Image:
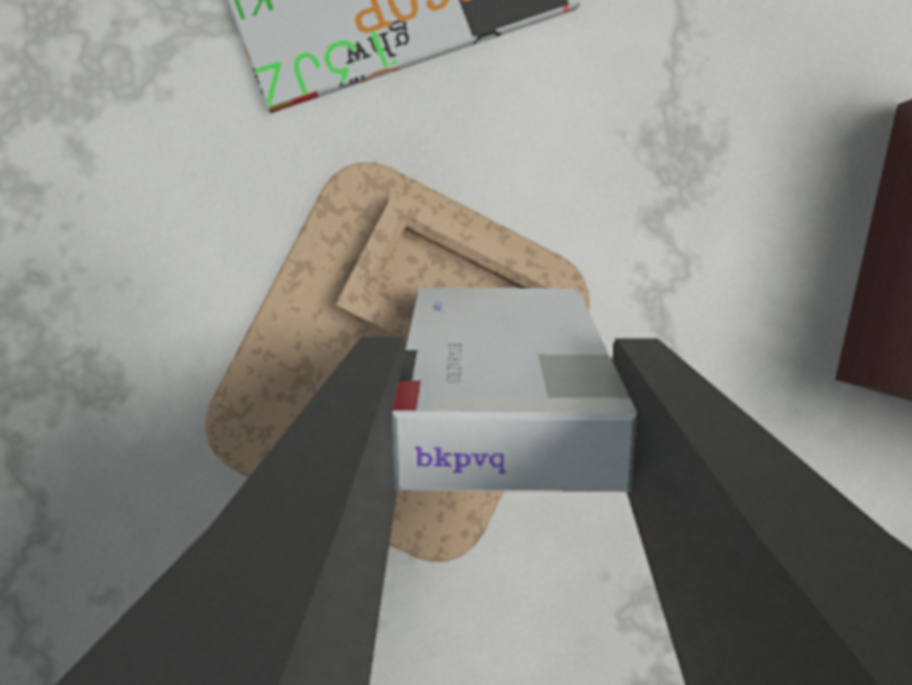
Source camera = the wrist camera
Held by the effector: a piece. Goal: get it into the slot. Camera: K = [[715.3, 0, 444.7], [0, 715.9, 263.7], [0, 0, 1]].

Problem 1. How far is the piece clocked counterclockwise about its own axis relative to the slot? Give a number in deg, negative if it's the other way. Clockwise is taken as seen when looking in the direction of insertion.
28

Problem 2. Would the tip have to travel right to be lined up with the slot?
No

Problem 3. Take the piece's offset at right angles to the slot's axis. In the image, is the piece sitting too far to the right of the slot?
Yes

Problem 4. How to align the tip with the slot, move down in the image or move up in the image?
Up

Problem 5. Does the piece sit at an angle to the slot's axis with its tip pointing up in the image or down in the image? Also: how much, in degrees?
Up, 19°

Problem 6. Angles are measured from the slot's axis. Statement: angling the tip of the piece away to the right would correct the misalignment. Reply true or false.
false

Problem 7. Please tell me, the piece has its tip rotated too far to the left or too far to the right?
Too far to the right.
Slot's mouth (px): (465, 297)
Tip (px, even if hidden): (497, 314)
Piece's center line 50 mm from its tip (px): (510, 429)
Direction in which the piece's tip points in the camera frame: [0.03, -0.27, 0.96]

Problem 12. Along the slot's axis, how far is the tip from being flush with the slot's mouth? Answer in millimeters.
Unclear when looking along the axis: probably 0 to 11 mm. A look from the side would settle it.
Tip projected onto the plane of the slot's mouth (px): (493, 314)
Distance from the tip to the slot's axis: 7.5 mm
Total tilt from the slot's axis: 20°
